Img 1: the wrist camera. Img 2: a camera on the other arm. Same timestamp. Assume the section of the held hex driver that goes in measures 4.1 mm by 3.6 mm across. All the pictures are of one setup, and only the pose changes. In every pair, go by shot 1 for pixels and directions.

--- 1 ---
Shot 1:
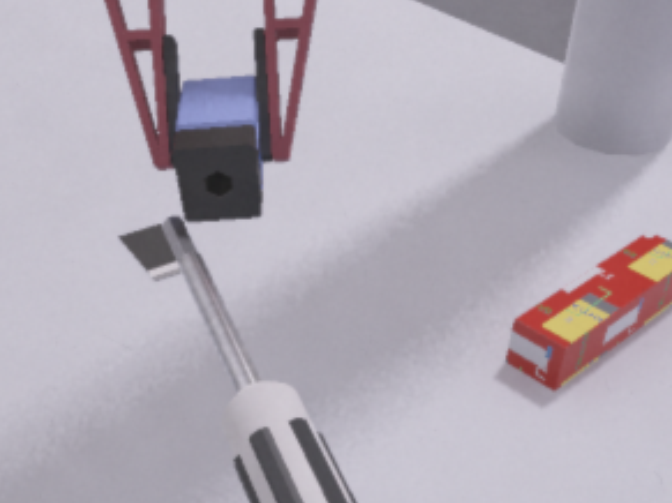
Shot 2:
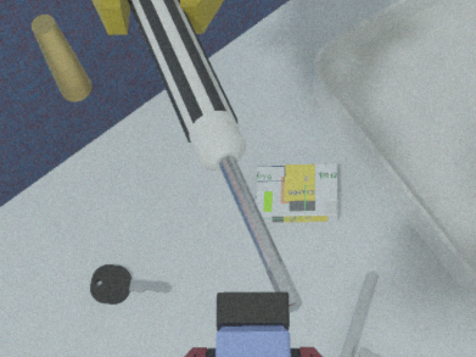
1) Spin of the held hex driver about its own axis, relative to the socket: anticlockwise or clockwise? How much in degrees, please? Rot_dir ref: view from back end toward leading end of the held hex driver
Anticlockwise, 18°
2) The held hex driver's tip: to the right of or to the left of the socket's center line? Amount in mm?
Left, 6.7 mm
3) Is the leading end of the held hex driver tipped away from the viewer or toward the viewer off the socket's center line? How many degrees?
Toward, 1°
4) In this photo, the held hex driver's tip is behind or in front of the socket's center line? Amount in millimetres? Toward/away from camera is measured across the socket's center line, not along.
Behind, 7.4 mm
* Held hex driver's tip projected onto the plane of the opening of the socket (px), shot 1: (173, 217)
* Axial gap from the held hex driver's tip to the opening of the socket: 1.8 mm

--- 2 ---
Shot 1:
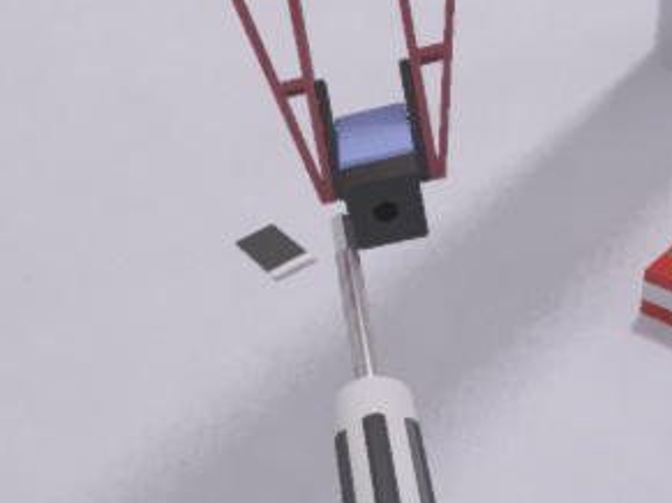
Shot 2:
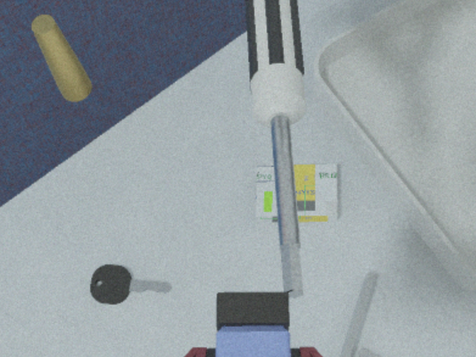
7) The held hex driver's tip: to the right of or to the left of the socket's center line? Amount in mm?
Left, 7.9 mm
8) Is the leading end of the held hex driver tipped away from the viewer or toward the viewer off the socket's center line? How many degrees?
Toward, 1°
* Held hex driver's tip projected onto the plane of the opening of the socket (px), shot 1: (340, 215)
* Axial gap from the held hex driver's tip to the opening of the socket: 1.6 mm

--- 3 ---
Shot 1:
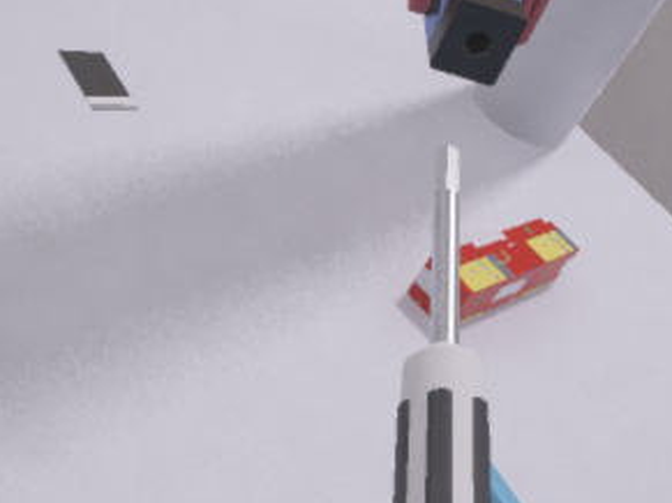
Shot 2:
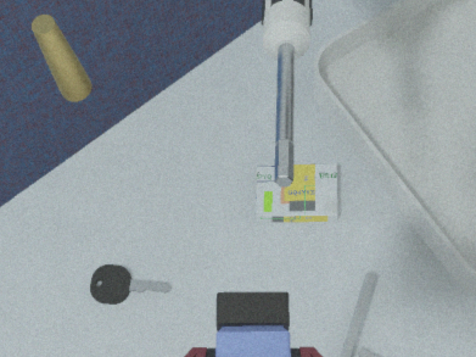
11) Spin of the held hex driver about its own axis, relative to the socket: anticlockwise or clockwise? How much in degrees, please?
Anticlockwise, 22°
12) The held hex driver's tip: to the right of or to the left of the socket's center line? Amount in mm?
Left, 7.7 mm
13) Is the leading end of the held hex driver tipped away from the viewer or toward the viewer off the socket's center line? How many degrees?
Toward, 4°
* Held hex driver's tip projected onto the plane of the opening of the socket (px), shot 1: (433, 51)
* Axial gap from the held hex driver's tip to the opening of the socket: 29.8 mm
